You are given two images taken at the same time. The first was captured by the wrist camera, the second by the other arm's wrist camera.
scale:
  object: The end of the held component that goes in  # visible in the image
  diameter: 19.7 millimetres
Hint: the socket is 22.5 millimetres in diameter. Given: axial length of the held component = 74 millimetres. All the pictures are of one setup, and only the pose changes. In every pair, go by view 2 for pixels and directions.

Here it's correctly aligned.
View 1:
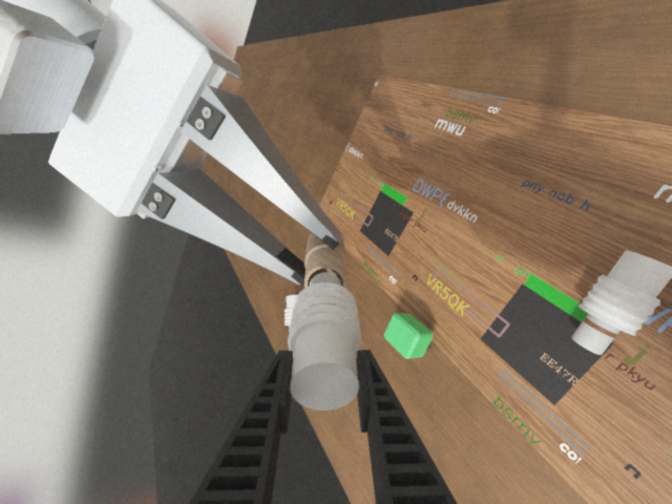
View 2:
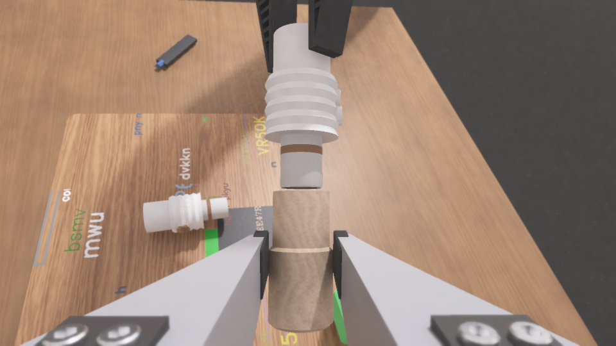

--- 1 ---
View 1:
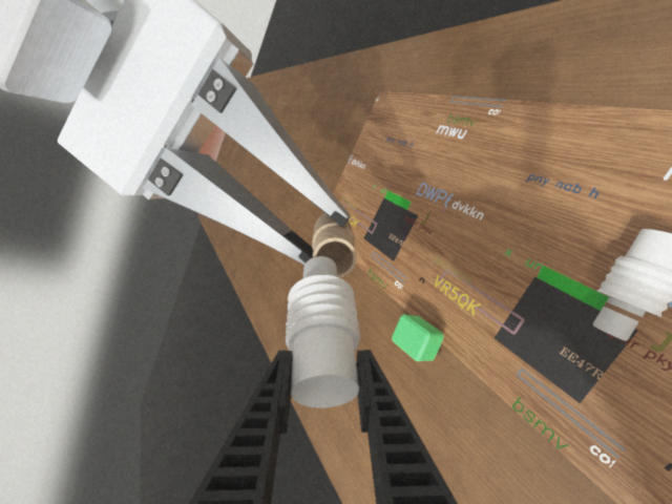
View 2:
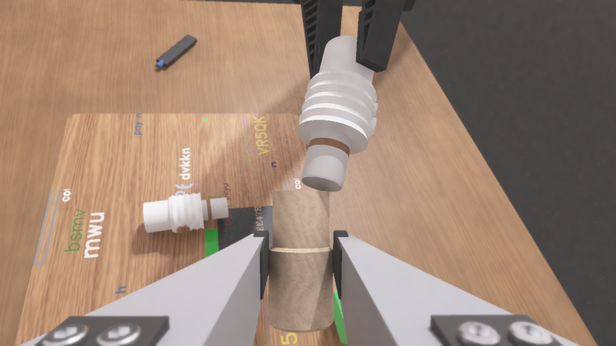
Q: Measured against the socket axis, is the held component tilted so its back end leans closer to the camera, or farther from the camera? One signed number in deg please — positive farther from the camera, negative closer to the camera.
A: 14
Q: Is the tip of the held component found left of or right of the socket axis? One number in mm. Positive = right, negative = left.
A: 9.2
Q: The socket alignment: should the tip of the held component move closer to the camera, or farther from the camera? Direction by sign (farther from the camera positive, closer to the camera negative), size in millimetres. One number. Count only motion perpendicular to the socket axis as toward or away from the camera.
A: 3.6
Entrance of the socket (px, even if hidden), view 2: (301, 191)
